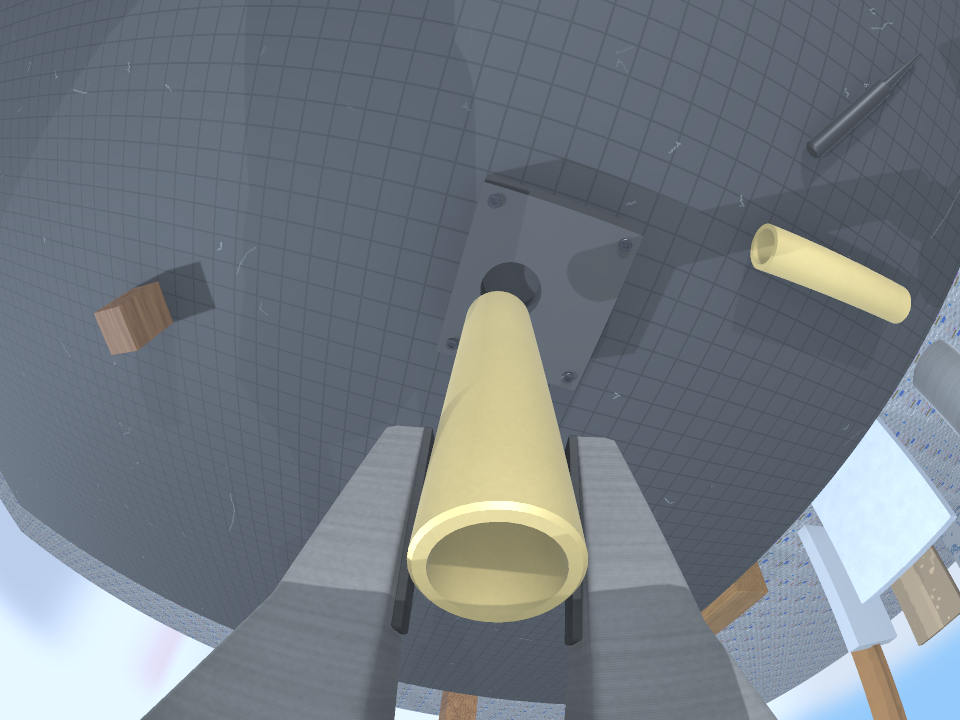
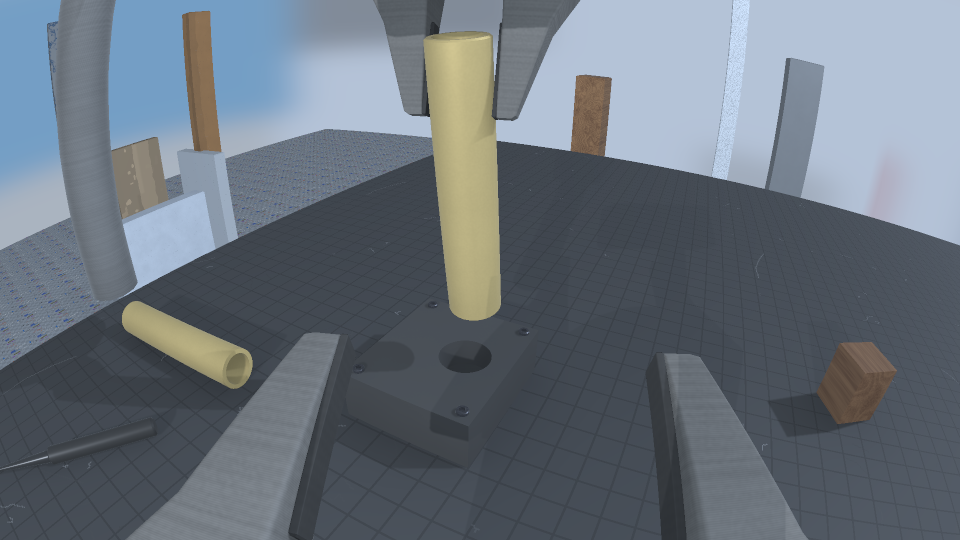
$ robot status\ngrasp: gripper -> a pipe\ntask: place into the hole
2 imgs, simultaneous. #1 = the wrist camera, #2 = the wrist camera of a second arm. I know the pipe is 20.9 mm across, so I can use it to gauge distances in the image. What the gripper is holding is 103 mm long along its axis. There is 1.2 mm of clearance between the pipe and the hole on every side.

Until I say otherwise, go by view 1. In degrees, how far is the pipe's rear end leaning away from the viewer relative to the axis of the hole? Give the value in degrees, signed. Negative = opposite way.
-10

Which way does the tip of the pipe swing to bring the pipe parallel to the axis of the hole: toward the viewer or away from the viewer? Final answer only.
toward

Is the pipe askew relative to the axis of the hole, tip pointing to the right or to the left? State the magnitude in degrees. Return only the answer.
2° left
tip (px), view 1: [497, 322]
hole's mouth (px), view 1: [510, 291]
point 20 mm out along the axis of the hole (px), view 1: [510, 312]
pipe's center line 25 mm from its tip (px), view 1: [498, 347]
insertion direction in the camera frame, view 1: [0.08, -0.50, 0.86]
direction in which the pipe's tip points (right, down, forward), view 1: [0.04, -0.35, 0.94]
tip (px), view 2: [475, 303]
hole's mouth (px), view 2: [465, 356]
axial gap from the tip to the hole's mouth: 27 mm
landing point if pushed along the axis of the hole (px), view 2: [473, 356]
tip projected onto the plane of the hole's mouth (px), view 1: [500, 292]

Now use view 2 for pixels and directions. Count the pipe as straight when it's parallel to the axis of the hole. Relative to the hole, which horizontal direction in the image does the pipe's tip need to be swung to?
Left
